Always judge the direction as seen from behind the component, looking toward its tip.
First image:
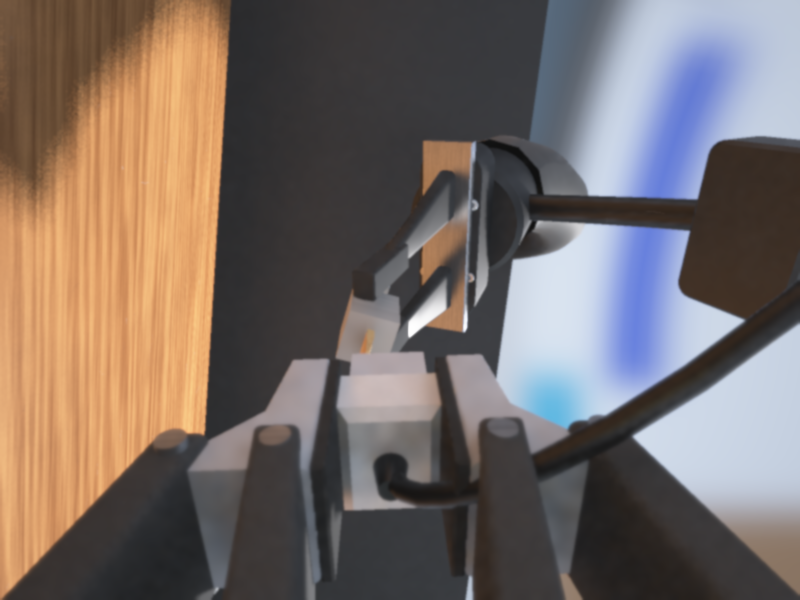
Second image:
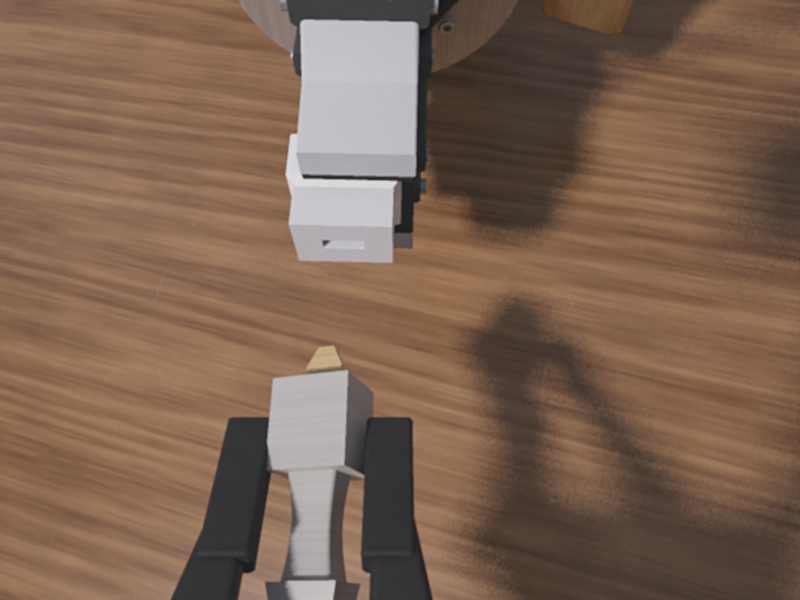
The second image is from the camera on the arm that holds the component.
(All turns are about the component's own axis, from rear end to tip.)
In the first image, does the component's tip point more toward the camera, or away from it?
Toward
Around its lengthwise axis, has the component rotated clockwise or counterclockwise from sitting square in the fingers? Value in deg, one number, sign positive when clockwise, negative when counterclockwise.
-17.9
